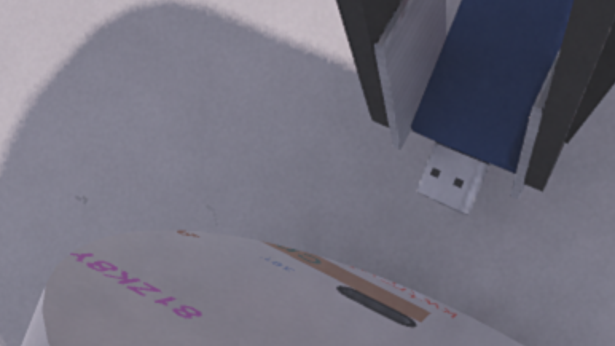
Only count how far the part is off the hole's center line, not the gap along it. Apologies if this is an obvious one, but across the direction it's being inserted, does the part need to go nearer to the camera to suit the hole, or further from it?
nearer
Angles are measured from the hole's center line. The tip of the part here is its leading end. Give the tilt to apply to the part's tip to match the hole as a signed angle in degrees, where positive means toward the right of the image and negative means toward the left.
-2.2°
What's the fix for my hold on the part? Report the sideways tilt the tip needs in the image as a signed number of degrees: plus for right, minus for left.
-2.2°
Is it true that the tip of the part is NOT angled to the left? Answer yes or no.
yes
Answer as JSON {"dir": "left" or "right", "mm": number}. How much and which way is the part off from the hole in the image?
{"dir": "right", "mm": 2.0}
